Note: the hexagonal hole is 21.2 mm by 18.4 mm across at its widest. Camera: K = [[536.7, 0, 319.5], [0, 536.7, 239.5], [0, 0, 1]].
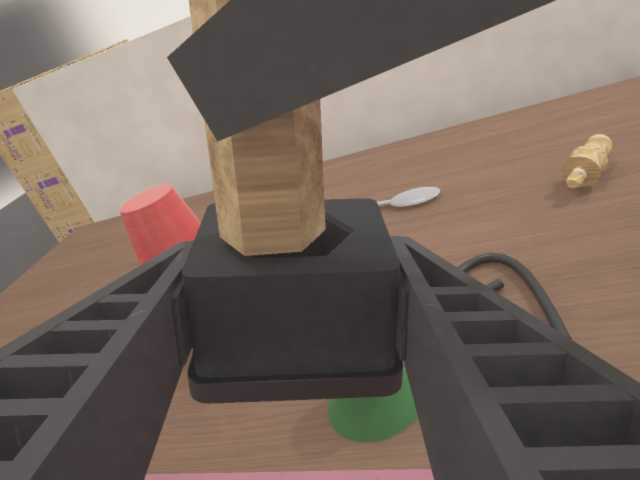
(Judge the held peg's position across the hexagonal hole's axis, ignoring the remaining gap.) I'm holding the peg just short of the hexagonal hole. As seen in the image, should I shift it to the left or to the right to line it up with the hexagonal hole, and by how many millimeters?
To the right, 3.4 mm
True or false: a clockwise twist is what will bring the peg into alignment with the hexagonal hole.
True
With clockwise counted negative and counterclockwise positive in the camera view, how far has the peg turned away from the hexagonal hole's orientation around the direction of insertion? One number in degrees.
+3°
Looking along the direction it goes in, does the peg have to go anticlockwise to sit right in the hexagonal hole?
No
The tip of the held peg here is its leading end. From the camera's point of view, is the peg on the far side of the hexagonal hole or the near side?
The near side
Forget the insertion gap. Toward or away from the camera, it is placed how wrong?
Too much toward the camera
